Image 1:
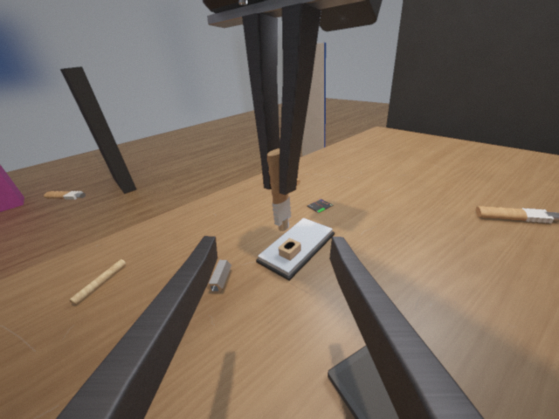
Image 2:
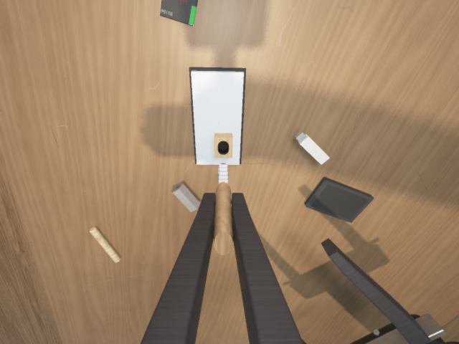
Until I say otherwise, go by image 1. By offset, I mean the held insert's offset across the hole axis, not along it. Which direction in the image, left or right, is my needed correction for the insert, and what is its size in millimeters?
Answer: Right, 4 mm
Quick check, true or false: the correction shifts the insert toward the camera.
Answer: False
